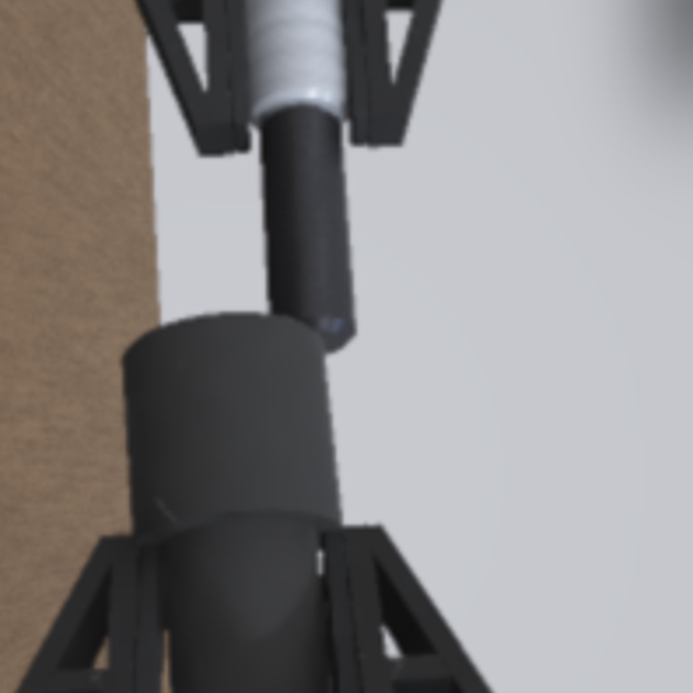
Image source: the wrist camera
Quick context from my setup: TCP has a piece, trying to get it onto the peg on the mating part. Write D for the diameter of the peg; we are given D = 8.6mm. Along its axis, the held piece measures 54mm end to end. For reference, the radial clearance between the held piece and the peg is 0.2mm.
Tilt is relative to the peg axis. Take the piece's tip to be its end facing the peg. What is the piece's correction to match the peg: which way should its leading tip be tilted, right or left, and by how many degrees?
Right, 2 degrees
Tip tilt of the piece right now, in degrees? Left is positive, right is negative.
+2°
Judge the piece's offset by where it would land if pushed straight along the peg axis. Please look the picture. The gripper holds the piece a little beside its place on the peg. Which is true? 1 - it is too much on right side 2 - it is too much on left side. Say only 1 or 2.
2
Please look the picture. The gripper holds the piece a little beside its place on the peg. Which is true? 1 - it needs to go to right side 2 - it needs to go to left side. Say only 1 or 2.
1
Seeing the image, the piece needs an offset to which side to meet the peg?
The right
